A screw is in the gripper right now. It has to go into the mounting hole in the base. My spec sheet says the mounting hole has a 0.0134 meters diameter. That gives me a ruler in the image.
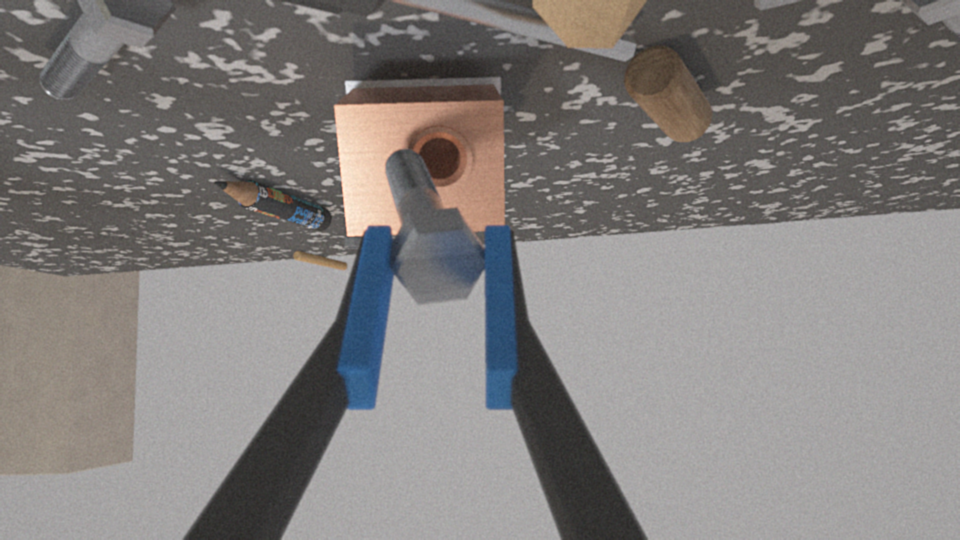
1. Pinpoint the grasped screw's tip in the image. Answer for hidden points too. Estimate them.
(404, 166)

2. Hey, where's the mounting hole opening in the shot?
(439, 160)

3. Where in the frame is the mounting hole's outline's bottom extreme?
(439, 181)

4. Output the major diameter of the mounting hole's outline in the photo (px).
43 px

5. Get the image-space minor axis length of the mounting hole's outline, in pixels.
42 px

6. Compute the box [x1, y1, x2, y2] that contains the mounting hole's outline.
[417, 138, 460, 180]

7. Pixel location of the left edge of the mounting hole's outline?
(417, 160)

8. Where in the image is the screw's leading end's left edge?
(384, 168)

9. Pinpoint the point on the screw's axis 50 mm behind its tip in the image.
(429, 234)

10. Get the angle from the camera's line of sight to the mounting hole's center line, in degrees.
12.6 degrees

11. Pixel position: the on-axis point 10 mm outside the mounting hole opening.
(439, 167)

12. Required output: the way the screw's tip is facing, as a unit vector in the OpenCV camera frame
[-0.22, -0.45, 0.87]

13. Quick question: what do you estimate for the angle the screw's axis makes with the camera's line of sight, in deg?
19.6 degrees

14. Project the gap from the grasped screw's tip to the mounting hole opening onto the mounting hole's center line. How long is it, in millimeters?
Can't tell exactly from nearly end-on: probably 0 to 20 mm. A look from the side would help.

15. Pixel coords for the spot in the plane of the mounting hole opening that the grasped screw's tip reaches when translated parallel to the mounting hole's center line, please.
(405, 160)

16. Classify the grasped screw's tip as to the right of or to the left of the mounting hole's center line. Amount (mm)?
left, 10.4 mm

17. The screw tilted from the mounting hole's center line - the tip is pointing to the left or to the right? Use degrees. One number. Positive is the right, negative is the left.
-9.9

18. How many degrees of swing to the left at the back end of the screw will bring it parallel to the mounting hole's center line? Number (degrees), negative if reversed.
9.9

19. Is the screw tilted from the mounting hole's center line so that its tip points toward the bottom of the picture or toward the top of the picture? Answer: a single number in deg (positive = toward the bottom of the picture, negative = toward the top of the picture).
-5.5

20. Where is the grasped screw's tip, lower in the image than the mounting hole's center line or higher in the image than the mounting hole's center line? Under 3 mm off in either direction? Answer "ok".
ok
